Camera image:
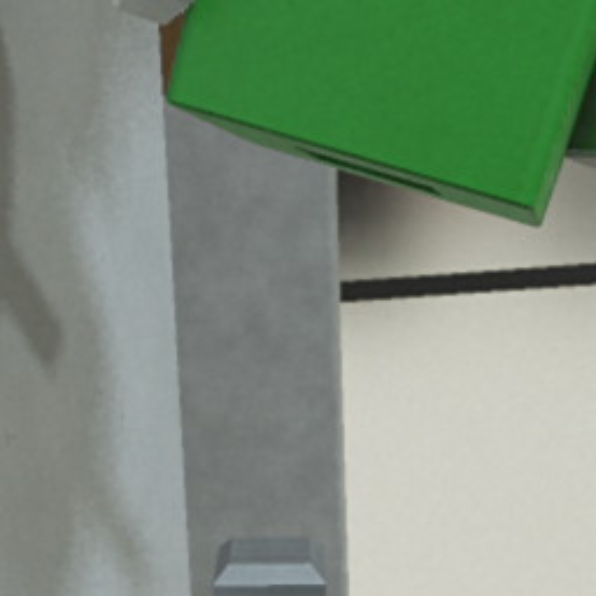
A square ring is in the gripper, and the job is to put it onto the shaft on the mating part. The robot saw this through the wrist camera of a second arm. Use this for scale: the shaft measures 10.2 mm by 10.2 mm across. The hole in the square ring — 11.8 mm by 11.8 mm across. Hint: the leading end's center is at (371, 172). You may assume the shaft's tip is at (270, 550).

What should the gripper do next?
Tilt the square ring's tail end 17° left and 6° to the near side, pivoting on its leading end. Turn it 13° counterclockwise, as seen from its tail end. Shift the square ring 8.9 mm left and 3.7 mm to the near side. Then guide it straight on.

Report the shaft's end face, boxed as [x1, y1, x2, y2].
[228, 536, 310, 564]

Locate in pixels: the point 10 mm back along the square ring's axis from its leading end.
(408, 43)

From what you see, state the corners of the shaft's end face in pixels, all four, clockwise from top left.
(232, 537), (309, 536), (310, 563), (228, 564)

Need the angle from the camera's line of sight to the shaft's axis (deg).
70°

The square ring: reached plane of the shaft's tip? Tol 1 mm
No

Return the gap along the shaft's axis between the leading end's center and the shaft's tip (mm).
32.1 mm

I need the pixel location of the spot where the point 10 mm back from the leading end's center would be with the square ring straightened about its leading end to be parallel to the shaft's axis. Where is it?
(373, 37)

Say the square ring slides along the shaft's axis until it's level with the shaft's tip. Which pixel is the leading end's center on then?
(365, 536)

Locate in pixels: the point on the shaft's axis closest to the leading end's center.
(263, 177)
